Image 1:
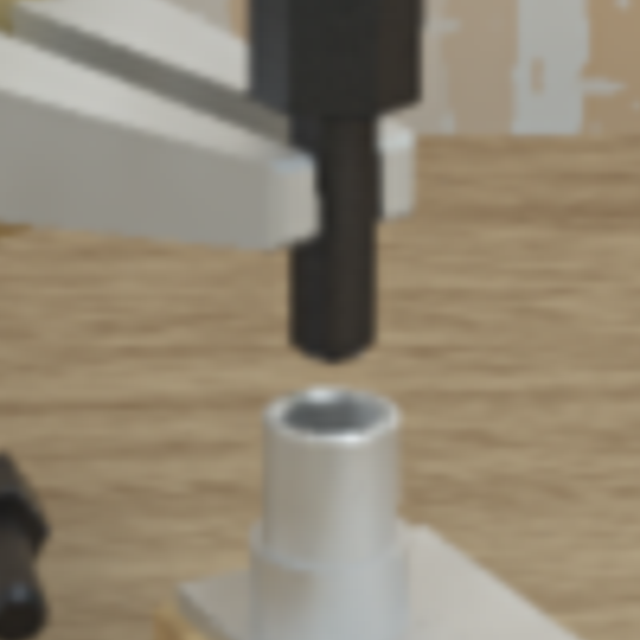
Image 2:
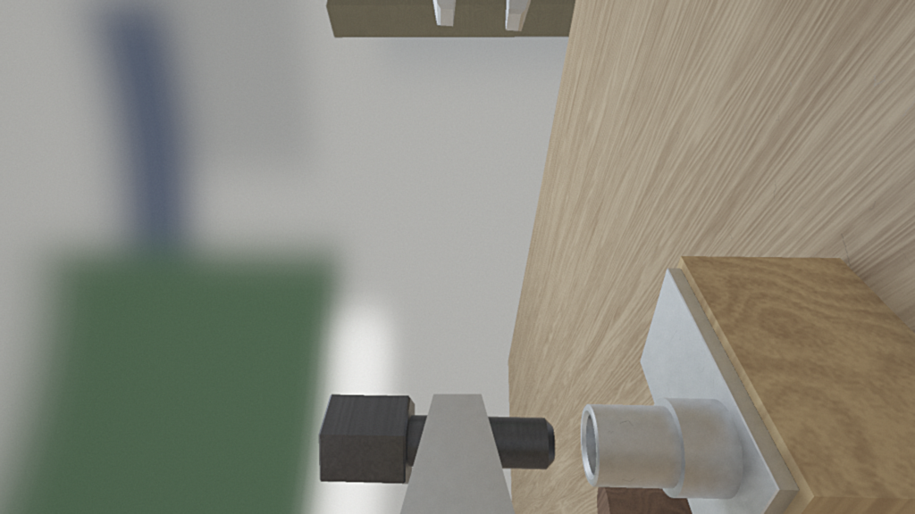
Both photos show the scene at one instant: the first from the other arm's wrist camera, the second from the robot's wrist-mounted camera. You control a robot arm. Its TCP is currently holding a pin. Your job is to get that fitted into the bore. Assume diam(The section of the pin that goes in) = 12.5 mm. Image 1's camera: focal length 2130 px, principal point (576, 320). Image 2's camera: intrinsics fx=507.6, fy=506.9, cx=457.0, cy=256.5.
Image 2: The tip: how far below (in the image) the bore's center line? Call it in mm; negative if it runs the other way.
0

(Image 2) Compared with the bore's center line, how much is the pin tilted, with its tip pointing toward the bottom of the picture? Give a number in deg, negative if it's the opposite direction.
0

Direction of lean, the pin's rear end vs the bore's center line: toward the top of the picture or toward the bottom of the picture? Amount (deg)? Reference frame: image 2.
0°
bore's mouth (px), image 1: (331, 411)
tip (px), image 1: (332, 352)
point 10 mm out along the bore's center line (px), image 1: (332, 346)
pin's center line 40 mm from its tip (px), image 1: (334, 74)
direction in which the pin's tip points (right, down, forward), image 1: [-0.05, 0.94, 0.33]
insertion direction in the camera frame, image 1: [-0.05, 0.94, 0.34]
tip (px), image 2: (552, 443)
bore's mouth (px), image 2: (588, 444)
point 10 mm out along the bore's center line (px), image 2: (548, 443)
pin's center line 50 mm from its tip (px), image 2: (356, 439)
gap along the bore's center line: 9 mm
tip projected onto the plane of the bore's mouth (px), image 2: (588, 444)
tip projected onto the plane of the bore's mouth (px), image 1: (331, 412)
